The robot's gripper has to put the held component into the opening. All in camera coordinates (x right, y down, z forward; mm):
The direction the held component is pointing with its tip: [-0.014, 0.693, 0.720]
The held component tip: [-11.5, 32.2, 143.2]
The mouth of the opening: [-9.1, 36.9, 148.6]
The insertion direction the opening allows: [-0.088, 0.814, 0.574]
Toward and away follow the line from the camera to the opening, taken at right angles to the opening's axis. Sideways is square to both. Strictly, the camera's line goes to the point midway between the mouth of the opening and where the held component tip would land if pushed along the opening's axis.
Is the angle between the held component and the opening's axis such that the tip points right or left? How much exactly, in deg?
4° right
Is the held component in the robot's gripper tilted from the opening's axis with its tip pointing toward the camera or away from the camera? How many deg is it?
11° away
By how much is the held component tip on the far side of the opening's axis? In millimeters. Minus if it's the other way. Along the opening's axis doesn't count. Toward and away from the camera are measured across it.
-2
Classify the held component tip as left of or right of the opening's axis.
left
